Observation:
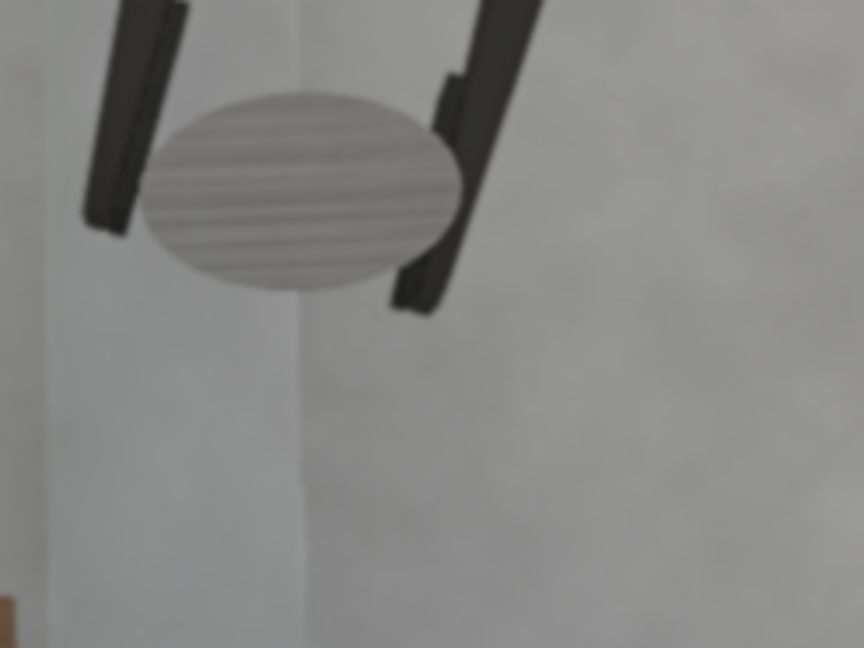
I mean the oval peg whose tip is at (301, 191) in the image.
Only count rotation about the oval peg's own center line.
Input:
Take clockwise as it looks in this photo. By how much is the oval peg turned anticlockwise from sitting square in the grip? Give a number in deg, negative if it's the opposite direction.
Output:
+17
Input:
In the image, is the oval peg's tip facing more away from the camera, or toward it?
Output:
toward
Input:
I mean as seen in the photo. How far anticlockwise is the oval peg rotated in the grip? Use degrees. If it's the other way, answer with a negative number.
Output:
+17
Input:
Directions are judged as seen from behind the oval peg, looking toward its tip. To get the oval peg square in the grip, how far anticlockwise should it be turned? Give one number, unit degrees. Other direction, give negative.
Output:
+17
